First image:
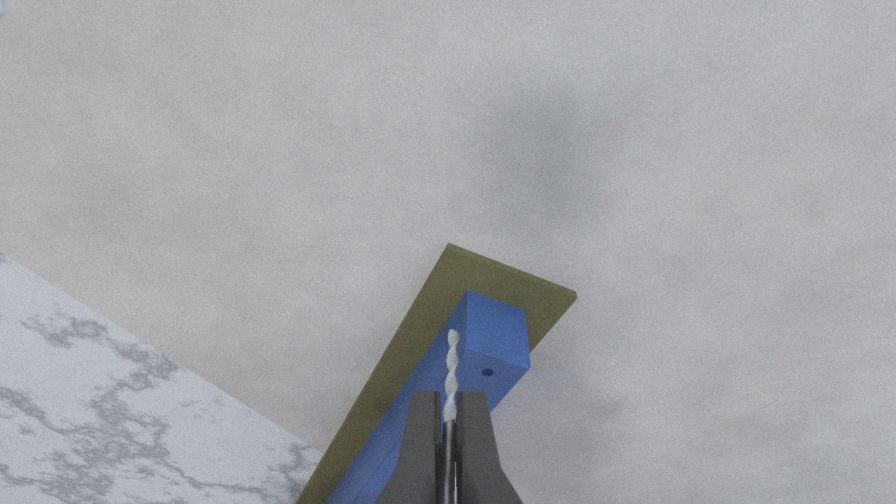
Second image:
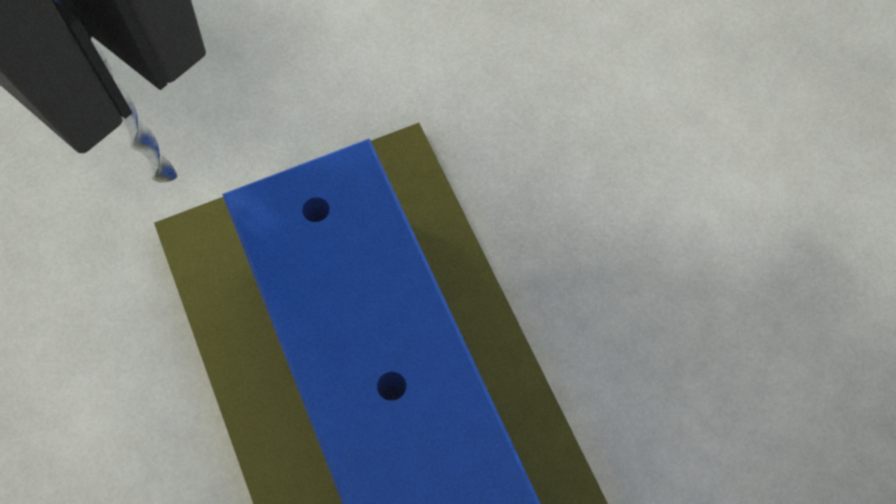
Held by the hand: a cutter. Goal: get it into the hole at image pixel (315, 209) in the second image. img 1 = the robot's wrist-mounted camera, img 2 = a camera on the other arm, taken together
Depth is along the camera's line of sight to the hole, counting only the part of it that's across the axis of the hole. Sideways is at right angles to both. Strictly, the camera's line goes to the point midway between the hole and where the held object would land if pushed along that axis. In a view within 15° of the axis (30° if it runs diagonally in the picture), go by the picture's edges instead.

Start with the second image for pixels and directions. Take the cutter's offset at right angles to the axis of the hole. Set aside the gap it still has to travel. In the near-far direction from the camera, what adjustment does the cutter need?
Move it nearer the camera.
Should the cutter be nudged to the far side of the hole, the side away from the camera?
No
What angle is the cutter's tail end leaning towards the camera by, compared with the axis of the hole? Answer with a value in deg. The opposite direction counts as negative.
-2
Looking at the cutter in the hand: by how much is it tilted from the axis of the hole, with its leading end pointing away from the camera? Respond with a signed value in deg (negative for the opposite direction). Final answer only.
-2
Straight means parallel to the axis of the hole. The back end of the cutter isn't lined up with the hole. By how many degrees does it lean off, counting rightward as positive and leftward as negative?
-2°
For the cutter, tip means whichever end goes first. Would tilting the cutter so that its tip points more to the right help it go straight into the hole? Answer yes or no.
no
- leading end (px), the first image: [454, 332]
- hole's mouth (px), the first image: [487, 372]
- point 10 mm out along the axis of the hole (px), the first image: [488, 398]
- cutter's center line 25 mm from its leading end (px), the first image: [451, 400]
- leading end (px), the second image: [165, 177]
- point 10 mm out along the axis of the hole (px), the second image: [307, 177]
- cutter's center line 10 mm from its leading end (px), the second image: [142, 141]
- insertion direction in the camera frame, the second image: [-0.01, 0.38, 0.92]
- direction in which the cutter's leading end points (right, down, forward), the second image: [0.03, 0.41, 0.91]
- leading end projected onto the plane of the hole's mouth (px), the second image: [166, 179]
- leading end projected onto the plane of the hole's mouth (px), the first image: [454, 330]
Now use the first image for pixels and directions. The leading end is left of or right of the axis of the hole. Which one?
left
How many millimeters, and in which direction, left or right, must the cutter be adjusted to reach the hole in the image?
10 mm, right
